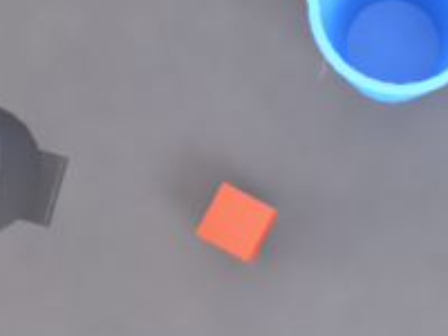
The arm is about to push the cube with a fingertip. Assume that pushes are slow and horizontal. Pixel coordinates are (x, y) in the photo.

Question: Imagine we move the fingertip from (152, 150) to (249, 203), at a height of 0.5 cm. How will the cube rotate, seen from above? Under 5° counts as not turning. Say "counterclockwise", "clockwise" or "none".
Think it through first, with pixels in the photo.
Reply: In the photo, it goes mostly right.
The center of mass is at (237, 222).
The push's line passes above the center of mass.
Pushing right, above the center of mass, turns it clockwise.
Answer: clockwise
